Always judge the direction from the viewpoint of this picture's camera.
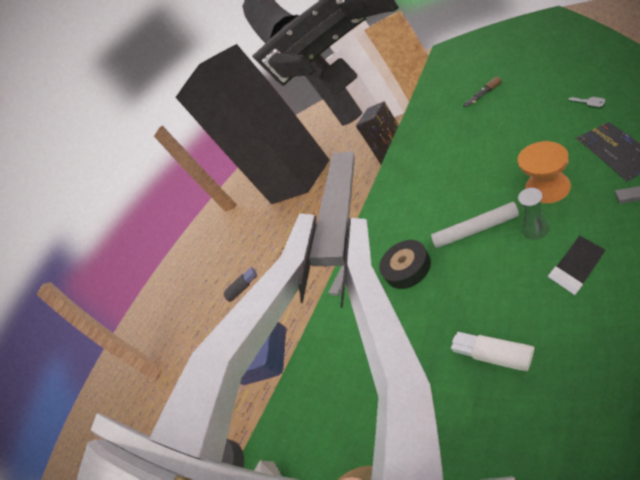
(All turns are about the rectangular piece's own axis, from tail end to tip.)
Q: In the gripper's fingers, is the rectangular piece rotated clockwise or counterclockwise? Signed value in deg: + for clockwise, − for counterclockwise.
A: -11.2
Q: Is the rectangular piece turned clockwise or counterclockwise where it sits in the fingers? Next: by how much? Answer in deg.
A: 11.2° counterclockwise
